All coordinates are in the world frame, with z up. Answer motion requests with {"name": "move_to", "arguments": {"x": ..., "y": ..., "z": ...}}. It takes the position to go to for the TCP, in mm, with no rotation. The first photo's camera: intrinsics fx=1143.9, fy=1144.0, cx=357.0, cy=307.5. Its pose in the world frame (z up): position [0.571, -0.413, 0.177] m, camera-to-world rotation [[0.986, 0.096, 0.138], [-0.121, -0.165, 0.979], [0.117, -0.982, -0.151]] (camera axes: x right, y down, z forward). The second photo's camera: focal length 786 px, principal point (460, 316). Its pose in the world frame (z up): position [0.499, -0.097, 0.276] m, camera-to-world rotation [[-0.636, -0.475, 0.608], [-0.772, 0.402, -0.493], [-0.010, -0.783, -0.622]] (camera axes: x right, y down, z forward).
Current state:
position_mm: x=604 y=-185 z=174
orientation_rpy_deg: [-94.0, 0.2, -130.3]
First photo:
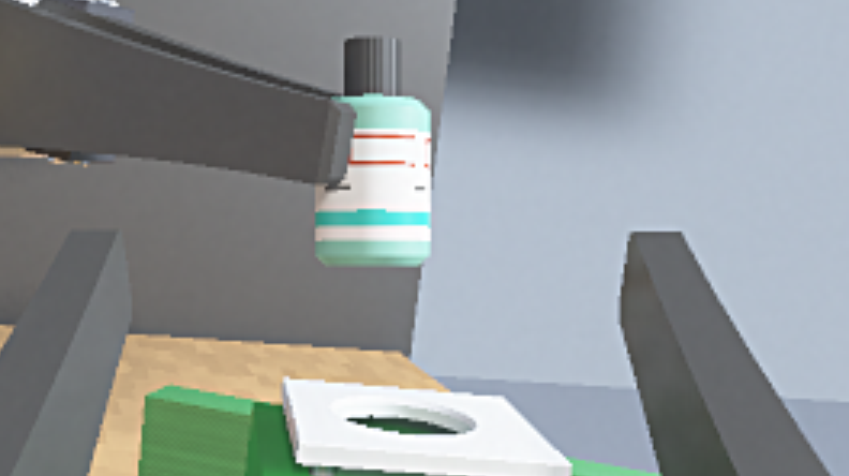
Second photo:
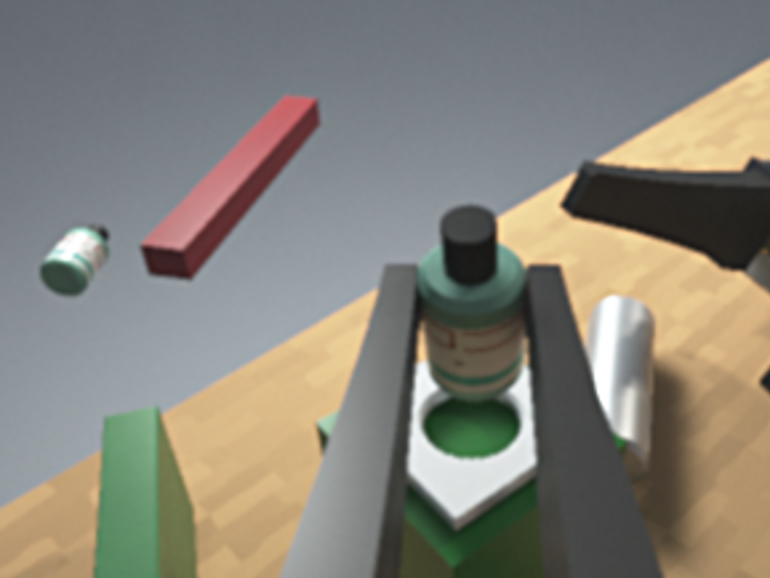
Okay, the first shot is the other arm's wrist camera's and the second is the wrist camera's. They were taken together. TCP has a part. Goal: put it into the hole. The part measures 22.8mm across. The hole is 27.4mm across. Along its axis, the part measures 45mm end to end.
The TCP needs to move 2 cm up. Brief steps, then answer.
Now at x=604 y=-185 z=174
Move by x=0 y=0 z=20
x: 604 + 0 = 604
y: -185 + 0 = -185
z: 174 + 20 = 194
Final answer: {"name": "move_to", "arguments": {"x": 604, "y": -185, "z": 194}}

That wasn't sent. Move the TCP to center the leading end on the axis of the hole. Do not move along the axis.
{"name": "move_to", "arguments": {"x": 613, "y": -191, "z": 174}}
